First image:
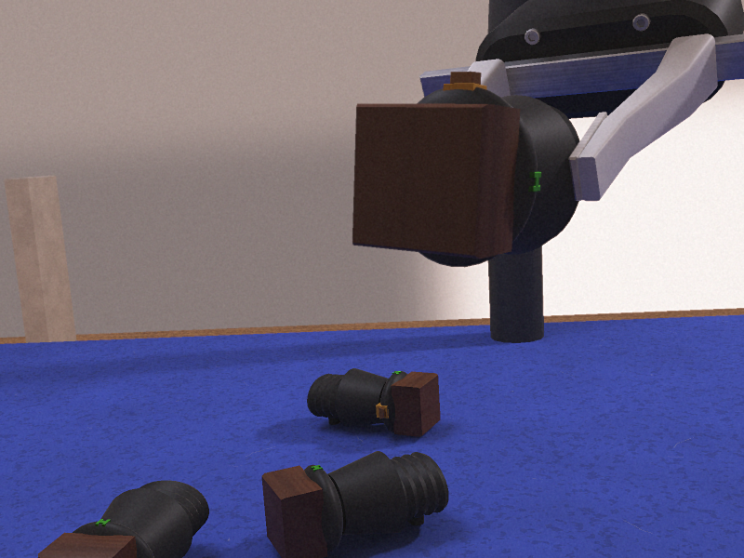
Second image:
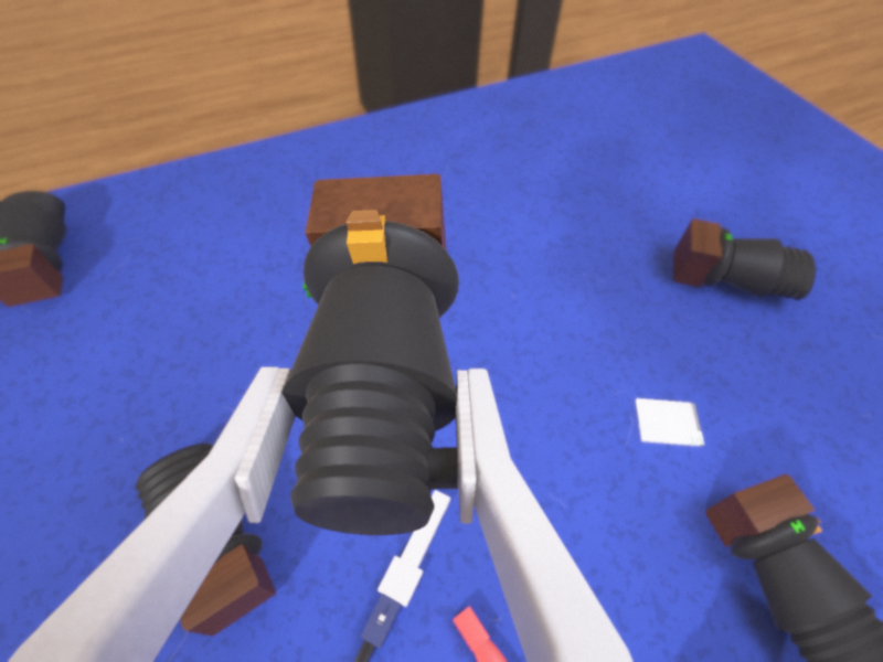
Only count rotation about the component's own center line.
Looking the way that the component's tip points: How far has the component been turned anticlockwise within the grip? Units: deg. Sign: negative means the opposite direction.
4.8
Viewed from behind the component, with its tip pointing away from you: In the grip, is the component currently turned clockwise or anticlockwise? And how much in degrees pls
4.8° anticlockwise
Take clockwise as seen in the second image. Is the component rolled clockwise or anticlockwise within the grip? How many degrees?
4.8° anticlockwise
